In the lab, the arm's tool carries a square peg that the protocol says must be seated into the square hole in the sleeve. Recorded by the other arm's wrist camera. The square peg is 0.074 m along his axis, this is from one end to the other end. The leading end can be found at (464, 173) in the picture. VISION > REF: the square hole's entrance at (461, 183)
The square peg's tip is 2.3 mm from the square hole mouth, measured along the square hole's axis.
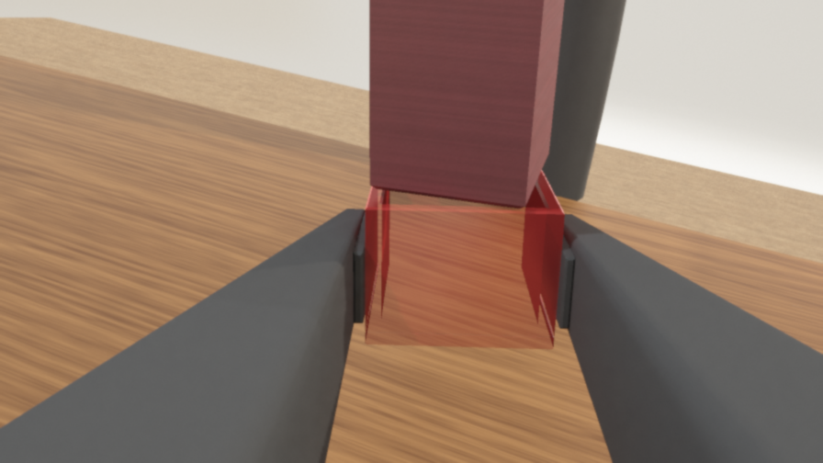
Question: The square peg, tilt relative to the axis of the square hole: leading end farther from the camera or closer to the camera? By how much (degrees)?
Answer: farther, 7°
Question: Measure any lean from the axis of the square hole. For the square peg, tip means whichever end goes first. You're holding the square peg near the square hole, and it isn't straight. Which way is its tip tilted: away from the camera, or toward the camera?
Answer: away
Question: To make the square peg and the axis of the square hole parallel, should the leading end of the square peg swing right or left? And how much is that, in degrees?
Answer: right, 1°
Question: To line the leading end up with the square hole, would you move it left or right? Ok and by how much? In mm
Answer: 0 mm
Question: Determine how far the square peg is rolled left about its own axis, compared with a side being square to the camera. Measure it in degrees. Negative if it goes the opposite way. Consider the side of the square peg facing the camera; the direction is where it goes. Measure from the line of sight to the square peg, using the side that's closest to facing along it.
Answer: +13
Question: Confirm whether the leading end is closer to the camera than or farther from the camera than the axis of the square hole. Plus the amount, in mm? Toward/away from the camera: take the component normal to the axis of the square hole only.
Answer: 0 mm
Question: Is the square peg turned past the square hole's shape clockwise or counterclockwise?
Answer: clockwise
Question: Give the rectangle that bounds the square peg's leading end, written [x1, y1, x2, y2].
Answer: [377, 144, 542, 209]
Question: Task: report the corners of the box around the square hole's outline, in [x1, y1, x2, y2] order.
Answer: [381, 163, 546, 207]
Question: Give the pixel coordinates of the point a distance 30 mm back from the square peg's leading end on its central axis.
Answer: (471, 31)
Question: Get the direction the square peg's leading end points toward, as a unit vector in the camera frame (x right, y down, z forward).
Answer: [-0.02, 0.90, 0.43]
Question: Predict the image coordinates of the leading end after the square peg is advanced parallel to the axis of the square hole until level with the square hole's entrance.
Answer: (463, 183)
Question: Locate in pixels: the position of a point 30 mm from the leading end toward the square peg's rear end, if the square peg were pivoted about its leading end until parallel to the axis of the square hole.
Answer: (469, 28)
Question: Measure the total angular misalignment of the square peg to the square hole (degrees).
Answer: 7°
